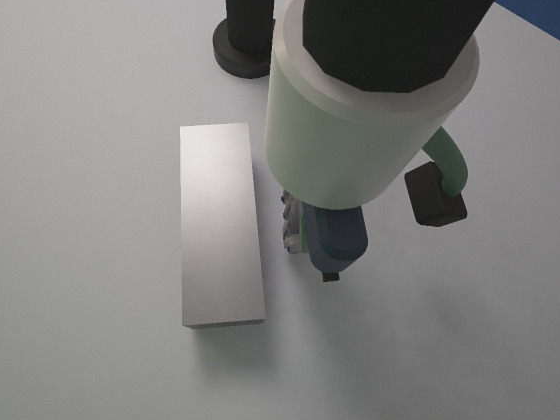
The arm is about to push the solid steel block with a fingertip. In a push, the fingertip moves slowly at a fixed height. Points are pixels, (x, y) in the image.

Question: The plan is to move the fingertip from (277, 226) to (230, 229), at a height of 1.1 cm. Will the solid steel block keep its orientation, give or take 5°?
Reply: Yes.
